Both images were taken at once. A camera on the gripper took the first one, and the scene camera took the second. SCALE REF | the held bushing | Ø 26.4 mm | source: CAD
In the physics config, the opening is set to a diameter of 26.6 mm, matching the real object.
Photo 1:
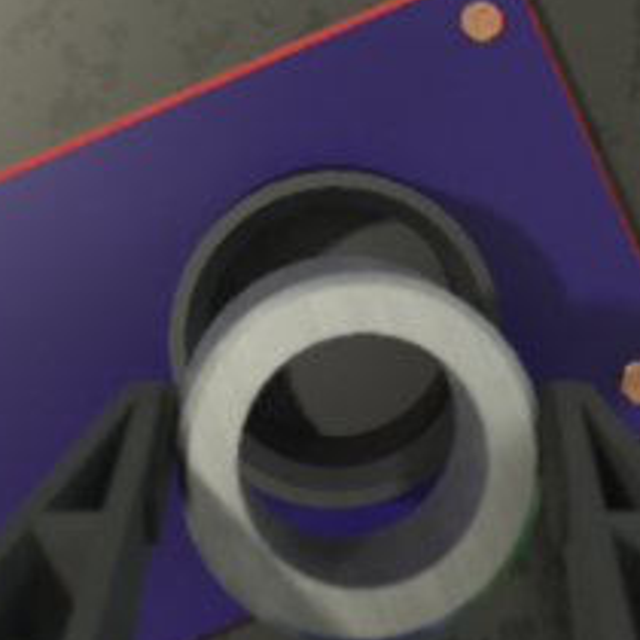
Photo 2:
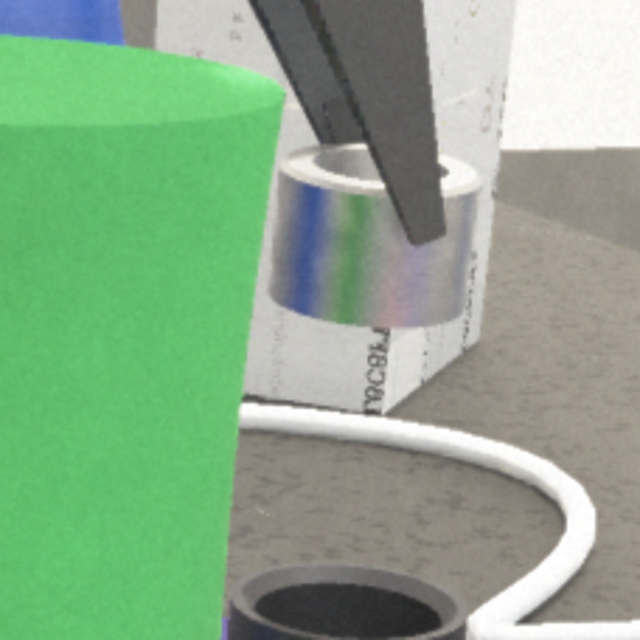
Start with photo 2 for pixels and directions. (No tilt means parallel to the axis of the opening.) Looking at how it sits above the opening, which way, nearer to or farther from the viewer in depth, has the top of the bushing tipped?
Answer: Toward the viewer
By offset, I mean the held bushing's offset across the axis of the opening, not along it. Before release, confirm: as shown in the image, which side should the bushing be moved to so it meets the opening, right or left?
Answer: Right
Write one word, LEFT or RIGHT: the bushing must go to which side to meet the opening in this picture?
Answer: RIGHT
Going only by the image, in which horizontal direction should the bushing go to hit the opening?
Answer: Rightward
